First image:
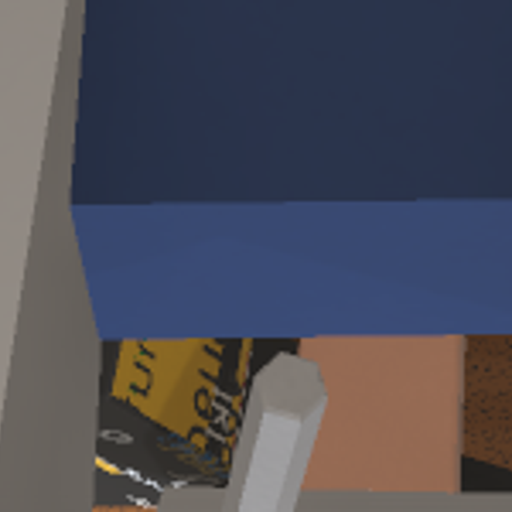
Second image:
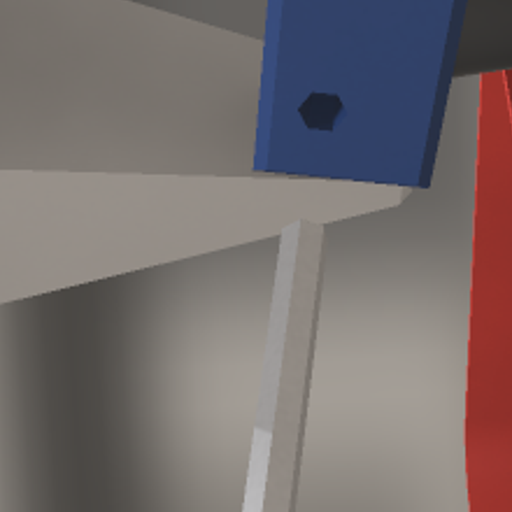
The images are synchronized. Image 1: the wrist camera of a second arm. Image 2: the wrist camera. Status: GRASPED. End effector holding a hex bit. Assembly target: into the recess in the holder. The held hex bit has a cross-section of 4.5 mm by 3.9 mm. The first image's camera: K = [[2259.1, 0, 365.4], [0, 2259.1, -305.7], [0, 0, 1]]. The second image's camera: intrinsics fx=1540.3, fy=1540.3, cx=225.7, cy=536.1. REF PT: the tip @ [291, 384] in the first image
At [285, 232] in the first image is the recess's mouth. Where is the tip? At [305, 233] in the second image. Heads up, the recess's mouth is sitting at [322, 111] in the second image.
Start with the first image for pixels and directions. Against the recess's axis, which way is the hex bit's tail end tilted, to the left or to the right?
Left

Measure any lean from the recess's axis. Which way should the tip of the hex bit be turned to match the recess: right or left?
Left

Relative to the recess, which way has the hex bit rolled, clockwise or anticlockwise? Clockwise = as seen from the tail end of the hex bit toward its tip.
Clockwise

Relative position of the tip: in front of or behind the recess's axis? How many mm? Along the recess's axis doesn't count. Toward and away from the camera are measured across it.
In front, 0.6 mm
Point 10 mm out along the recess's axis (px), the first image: [291, 314]
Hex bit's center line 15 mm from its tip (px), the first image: [263, 485]
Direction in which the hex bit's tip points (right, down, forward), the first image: [0.14, -0.66, -0.74]
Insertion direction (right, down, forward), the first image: [0.00, -0.64, -0.77]
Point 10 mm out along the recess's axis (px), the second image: [317, 175]
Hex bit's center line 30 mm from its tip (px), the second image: [269, 508]
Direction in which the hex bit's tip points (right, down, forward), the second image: [0.13, -0.86, 0.49]
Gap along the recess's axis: 18.2 mm
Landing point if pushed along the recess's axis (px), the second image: [316, 112]
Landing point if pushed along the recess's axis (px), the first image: [282, 243]

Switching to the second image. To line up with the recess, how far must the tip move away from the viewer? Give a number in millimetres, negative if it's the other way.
-0.2

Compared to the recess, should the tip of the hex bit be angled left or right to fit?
Left.
